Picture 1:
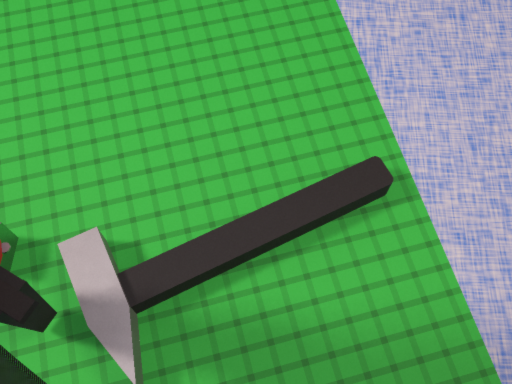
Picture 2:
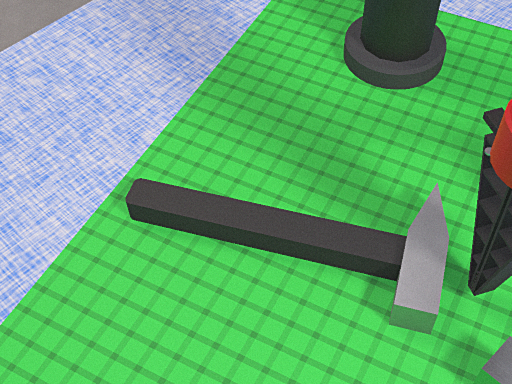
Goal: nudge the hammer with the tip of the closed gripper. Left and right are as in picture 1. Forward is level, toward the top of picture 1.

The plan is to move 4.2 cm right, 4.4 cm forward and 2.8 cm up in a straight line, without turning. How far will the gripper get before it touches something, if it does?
About 2.1 cm
